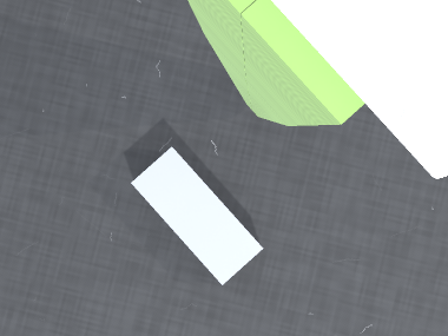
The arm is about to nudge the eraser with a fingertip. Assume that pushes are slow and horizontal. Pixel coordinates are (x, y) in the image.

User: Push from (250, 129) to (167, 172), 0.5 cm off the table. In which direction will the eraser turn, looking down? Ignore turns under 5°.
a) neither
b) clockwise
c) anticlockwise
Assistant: c

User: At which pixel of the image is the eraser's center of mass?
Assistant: (197, 216)
